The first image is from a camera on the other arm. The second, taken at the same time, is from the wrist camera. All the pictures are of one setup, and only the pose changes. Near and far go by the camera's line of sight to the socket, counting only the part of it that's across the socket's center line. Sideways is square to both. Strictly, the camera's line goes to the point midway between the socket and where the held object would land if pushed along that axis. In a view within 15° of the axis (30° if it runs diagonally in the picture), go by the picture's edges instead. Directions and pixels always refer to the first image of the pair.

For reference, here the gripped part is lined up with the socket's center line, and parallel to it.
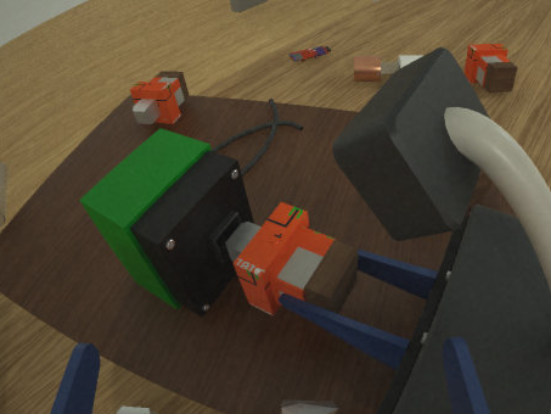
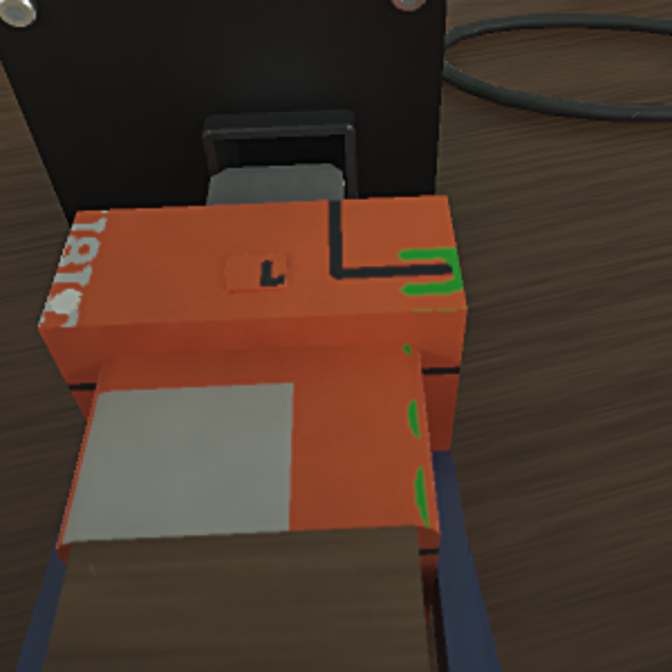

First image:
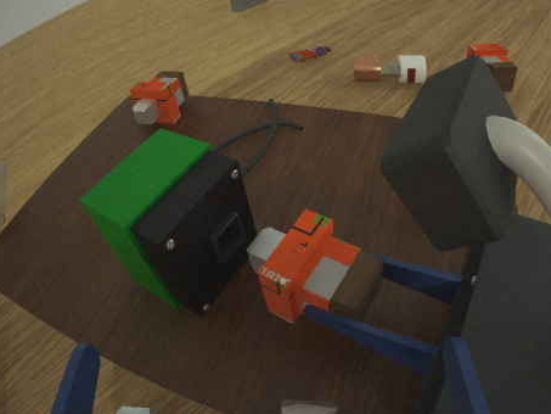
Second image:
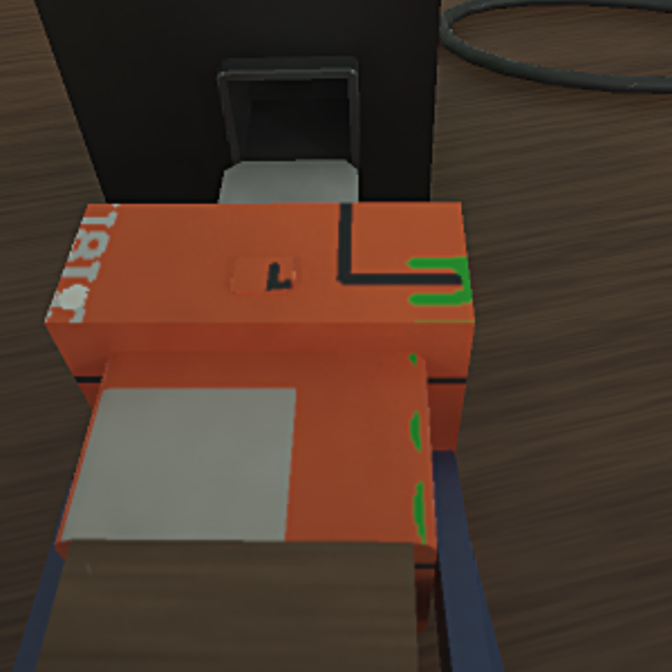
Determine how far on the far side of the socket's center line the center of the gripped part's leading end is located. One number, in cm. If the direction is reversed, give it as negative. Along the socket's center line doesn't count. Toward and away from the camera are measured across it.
0.07

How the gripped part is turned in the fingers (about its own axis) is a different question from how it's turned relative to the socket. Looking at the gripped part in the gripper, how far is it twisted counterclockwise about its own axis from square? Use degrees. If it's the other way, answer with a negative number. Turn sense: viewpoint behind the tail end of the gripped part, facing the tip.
0.1

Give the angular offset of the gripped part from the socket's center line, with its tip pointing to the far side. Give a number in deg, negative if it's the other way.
-0.9

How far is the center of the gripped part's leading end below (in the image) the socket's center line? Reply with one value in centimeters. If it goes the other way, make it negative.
-0.18

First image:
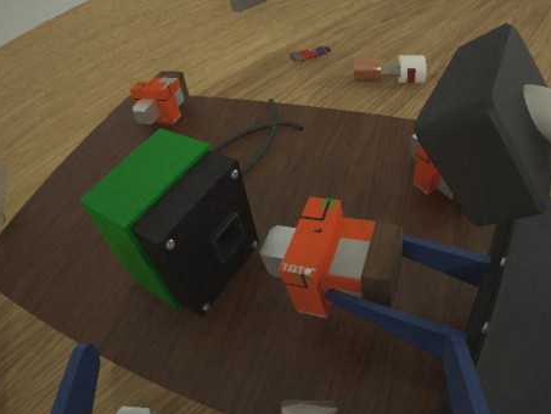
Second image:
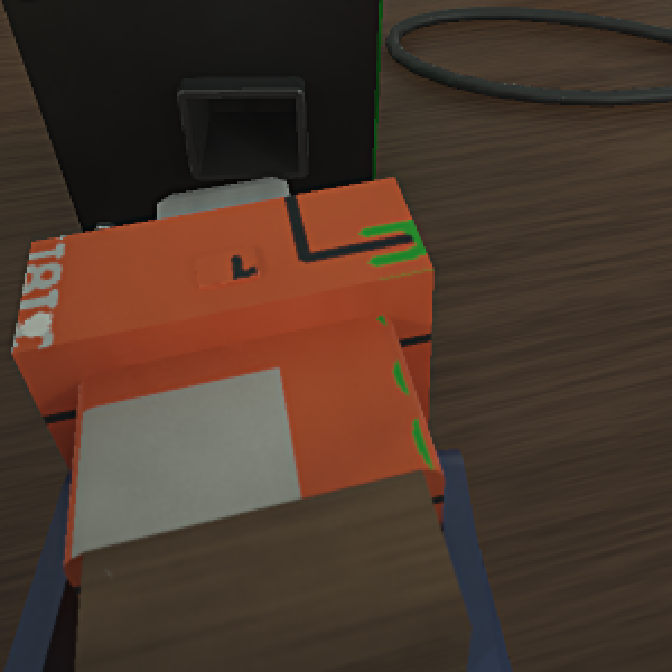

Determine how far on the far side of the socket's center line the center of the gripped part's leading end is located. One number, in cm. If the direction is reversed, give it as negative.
-0.58

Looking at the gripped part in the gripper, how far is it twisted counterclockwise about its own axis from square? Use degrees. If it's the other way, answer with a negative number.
0.5

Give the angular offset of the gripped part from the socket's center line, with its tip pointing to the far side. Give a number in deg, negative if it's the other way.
0.0

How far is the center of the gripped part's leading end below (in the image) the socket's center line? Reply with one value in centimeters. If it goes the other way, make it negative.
-0.32

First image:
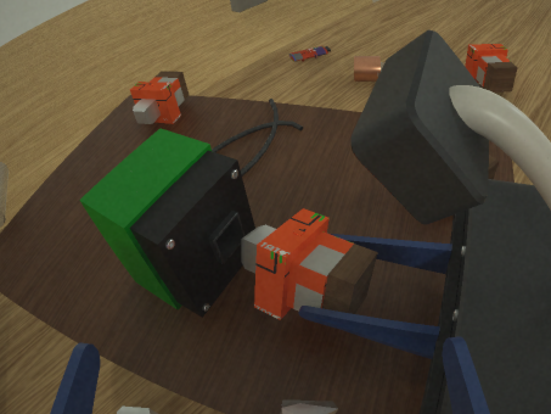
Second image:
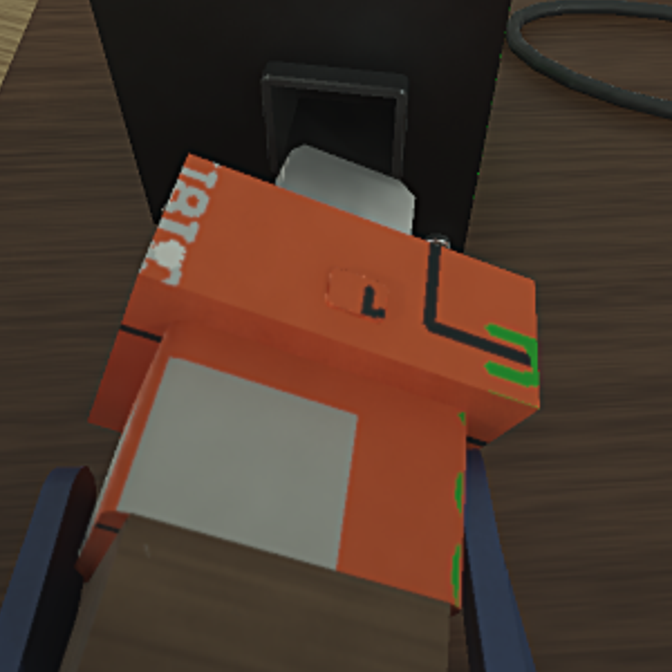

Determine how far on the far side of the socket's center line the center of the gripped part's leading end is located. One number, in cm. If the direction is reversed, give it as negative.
0.10

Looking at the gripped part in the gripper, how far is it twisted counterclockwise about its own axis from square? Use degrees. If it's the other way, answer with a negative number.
-23.3

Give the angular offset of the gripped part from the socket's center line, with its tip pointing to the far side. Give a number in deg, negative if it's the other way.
0.1

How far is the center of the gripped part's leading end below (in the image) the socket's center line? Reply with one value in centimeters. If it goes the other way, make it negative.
-0.19

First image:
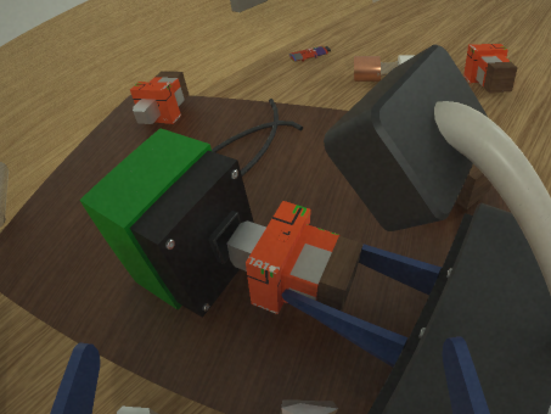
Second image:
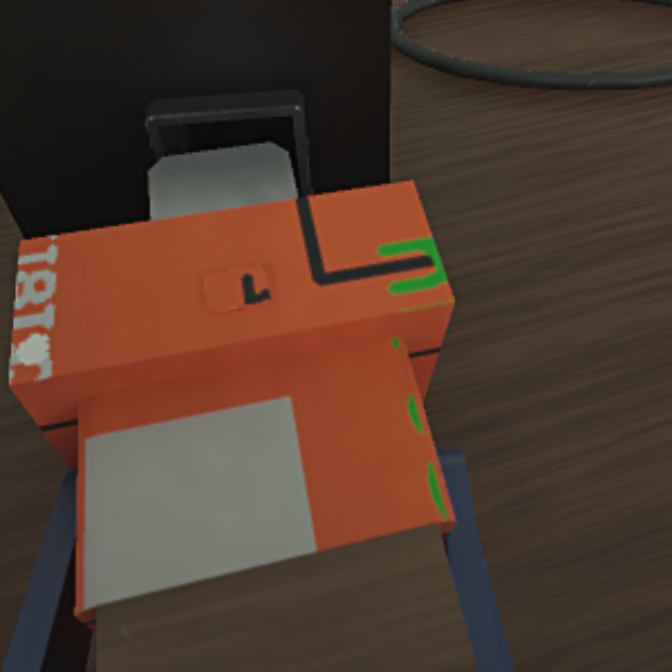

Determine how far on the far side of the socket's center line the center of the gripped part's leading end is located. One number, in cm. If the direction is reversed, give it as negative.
-0.23

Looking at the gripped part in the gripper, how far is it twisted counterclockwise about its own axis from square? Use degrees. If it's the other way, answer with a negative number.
-4.3

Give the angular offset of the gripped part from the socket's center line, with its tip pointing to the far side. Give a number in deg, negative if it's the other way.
-9.1
